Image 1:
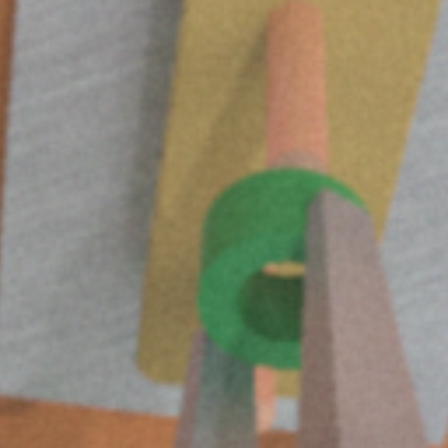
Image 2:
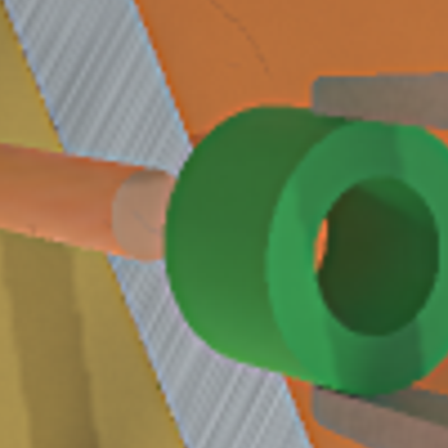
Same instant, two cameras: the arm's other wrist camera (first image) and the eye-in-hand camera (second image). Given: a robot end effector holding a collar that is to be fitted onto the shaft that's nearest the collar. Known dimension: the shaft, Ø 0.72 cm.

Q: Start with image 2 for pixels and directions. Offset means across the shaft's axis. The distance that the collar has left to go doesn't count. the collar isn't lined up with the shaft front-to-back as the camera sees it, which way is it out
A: back, away from the camera
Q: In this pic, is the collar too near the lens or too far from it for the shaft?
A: Too far
